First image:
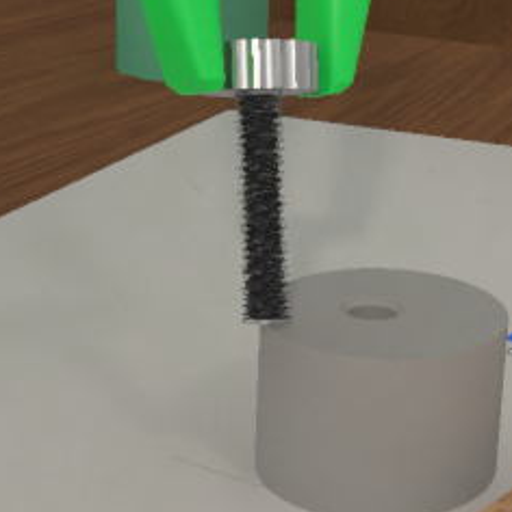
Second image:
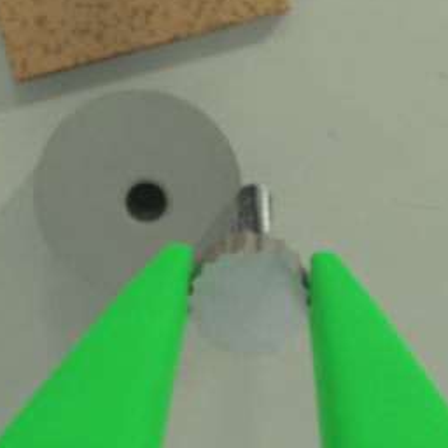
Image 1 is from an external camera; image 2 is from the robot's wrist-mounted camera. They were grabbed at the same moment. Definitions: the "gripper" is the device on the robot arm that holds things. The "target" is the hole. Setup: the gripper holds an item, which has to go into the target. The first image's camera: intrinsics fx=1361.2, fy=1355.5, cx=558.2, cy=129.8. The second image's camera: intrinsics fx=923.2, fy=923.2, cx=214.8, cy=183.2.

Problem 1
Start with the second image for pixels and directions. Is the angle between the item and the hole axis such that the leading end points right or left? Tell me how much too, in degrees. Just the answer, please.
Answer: 6° right
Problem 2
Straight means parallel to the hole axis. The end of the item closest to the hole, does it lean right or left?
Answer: It leans right.
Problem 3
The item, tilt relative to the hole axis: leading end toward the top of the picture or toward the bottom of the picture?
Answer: up
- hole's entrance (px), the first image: (372, 308)
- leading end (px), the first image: (266, 321)
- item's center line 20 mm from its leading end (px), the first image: (262, 197)
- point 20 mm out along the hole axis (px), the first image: (378, 197)
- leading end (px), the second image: (253, 201)
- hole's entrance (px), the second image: (145, 202)
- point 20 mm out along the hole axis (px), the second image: (143, 212)
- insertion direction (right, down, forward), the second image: [-0.05, -0.07, 1.00]
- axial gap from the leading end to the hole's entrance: 0.24 cm
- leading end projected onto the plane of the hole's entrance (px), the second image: (252, 200)
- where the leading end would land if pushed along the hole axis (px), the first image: (265, 335)
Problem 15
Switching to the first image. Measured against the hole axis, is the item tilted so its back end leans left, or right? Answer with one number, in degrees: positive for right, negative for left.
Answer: -5
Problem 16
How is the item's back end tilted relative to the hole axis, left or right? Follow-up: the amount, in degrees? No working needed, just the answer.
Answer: 5° left
